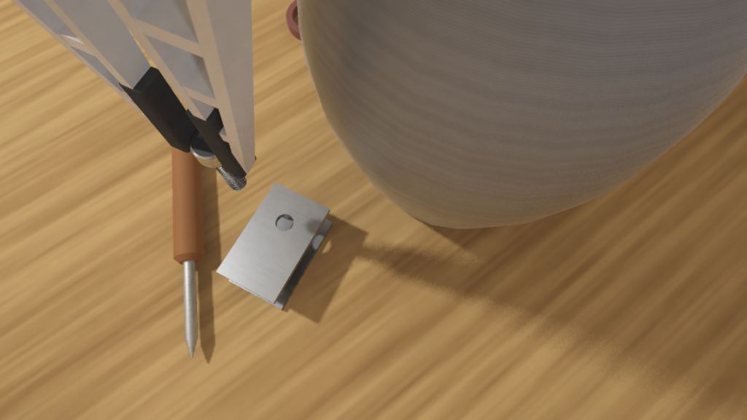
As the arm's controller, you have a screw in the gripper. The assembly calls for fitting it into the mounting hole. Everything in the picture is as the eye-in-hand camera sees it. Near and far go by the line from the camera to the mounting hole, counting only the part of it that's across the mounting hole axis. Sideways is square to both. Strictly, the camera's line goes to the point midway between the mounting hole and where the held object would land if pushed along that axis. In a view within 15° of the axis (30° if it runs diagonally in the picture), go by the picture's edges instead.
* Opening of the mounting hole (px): (284, 222)
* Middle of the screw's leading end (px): (238, 183)
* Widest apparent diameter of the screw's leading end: 18 px
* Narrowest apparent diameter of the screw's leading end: 15 px
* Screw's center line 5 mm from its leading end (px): (233, 176)
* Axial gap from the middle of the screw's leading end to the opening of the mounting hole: 0.0259 m
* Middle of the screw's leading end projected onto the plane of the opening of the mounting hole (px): (256, 211)
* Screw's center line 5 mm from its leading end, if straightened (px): (233, 176)
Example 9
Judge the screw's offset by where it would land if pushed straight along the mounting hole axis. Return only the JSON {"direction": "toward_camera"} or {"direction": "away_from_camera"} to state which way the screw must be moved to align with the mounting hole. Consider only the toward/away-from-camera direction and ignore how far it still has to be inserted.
{"direction": "toward_camera"}
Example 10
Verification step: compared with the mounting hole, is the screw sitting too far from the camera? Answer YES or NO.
YES
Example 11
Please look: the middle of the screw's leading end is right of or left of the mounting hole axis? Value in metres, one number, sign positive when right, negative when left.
-0.0068
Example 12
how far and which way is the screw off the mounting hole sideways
6.8 mm left
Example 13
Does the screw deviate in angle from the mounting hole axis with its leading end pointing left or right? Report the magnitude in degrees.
0°
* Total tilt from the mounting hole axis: 1°
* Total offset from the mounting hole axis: 0.0119 m
